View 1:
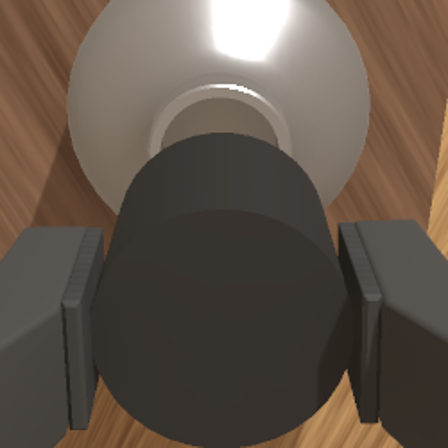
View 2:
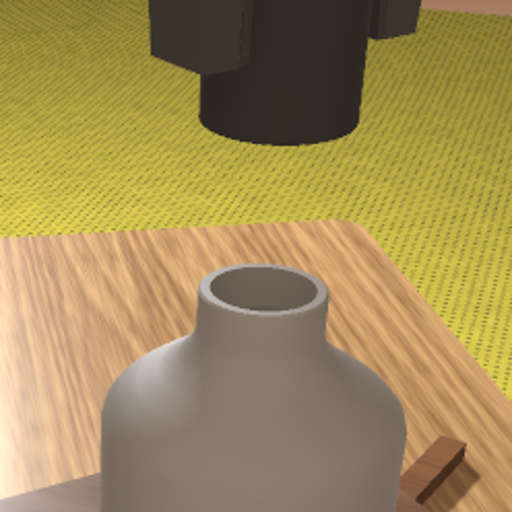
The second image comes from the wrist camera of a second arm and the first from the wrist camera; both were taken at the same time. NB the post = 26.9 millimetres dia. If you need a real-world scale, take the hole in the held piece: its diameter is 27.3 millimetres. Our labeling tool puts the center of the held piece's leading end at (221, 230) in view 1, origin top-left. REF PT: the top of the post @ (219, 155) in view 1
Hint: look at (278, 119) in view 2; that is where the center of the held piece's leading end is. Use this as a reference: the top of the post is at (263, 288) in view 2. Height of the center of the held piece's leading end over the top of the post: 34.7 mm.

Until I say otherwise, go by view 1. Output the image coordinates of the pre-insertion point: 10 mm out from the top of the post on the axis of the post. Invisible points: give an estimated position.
(220, 173)
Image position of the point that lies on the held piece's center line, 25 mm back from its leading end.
(222, 315)
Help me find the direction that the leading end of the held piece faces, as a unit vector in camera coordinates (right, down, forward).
[0.00, -0.22, 0.97]
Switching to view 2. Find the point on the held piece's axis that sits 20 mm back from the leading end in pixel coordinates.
(286, 10)
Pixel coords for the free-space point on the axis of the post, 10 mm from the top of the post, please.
(267, 242)
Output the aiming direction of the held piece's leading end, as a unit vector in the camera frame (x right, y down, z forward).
[0.01, 0.82, 0.58]
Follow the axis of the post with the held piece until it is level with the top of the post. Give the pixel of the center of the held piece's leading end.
(263, 288)
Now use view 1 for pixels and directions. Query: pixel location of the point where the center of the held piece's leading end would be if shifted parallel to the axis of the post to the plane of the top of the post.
(220, 155)
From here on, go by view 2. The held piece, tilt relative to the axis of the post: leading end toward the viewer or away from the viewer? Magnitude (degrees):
0°
